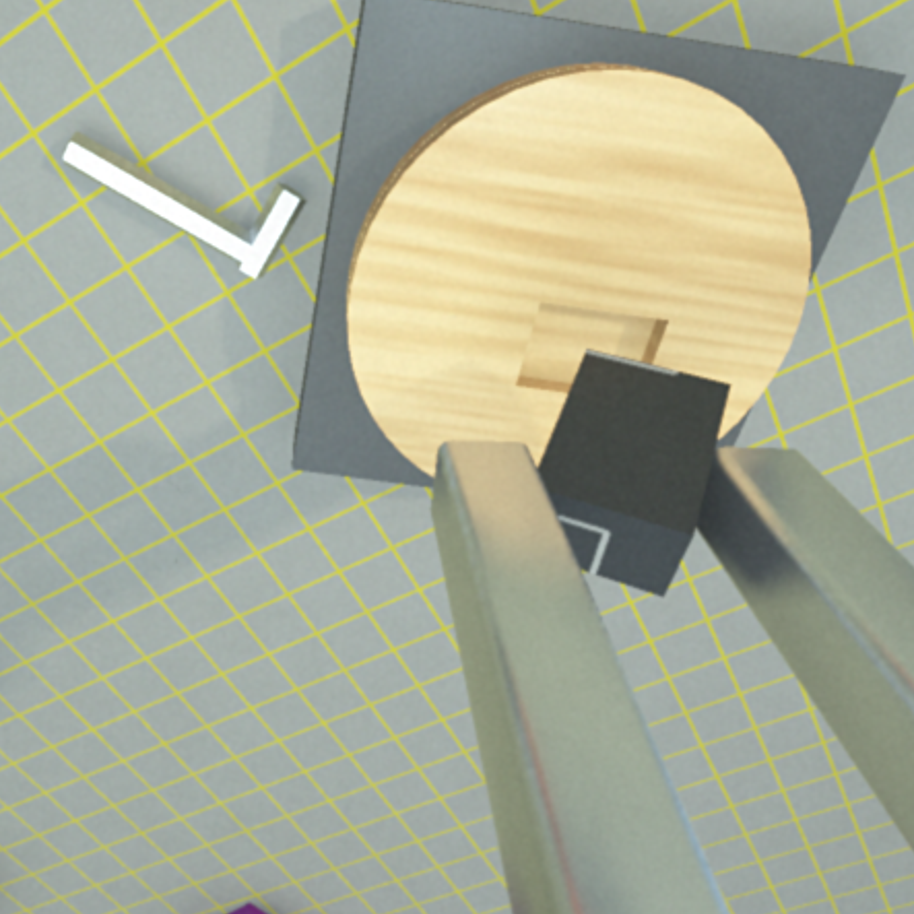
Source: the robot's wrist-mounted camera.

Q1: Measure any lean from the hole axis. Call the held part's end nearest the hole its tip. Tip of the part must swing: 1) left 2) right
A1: 1

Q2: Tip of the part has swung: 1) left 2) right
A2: 2

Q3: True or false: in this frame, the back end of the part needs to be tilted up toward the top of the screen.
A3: True

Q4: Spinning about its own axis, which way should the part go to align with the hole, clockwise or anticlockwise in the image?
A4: It should go clockwise.

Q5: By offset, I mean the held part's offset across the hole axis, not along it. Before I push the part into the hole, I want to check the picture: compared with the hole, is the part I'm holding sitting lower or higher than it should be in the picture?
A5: lower

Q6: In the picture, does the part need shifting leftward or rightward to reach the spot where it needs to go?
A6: It needs shifting leftward.

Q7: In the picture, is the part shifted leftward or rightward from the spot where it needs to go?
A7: It's shifted rightward.
